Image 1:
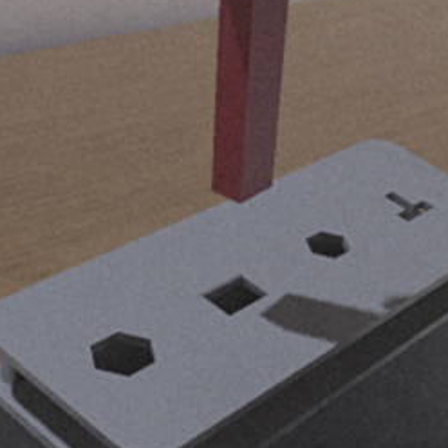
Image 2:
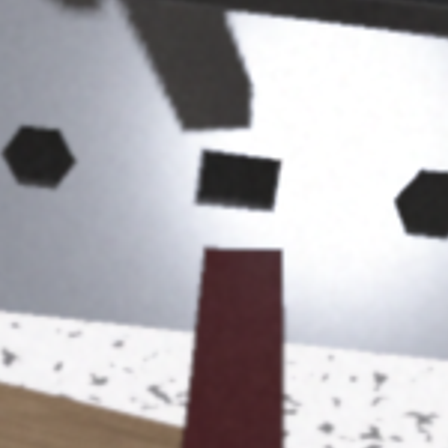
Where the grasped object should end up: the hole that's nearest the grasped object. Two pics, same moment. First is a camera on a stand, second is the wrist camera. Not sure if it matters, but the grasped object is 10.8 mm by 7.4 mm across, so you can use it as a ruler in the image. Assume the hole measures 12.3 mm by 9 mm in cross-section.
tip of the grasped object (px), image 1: (242, 188)
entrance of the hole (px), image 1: (236, 293)
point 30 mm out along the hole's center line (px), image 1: (243, 183)
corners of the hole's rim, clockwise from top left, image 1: (202, 294), (242, 274), (269, 293), (229, 314)
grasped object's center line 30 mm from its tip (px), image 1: (251, 50)
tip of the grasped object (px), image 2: (243, 271)
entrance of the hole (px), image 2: (238, 181)
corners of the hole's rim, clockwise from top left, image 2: (203, 150), (281, 160), (272, 211), (196, 202)
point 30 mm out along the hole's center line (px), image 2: (240, 275)
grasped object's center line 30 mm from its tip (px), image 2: (236, 409)
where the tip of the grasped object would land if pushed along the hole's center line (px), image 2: (240, 181)
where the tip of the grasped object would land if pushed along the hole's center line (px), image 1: (234, 294)
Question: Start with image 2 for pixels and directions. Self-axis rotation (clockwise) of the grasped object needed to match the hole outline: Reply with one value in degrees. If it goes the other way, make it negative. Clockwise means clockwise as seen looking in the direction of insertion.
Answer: 7
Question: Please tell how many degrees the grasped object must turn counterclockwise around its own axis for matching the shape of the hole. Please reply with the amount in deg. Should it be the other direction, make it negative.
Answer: -7
